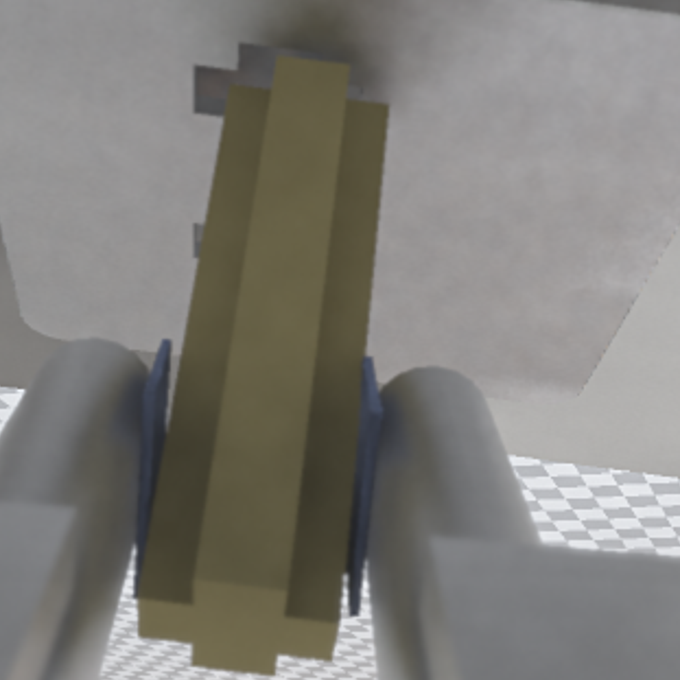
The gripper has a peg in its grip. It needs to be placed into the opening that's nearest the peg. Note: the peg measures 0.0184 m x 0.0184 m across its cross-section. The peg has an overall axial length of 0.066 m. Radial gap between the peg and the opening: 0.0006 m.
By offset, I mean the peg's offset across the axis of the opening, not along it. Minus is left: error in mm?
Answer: 3.9 mm
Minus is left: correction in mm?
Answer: -3.9 mm
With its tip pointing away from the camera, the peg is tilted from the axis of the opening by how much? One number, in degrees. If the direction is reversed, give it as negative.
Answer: 10.1
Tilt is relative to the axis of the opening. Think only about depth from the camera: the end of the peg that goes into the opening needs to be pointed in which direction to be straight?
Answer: Toward the camera
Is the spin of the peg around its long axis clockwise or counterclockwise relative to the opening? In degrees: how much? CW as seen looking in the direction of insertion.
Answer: counterclockwise, 0.7 degrees
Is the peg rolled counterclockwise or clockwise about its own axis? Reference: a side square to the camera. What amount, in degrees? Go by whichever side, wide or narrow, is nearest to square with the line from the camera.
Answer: counterclockwise, 1.2 degrees
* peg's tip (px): (307, 120)
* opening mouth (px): (276, 100)
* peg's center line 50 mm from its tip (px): (256, 484)
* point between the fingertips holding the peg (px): (259, 442)
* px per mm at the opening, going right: 8.5
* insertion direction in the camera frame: [0.12, -0.91, 0.39]
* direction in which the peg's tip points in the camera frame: [0.11, -0.83, 0.54]
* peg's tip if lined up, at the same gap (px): (273, 120)
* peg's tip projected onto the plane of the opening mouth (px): (309, 99)
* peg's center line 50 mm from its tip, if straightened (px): (251, 521)
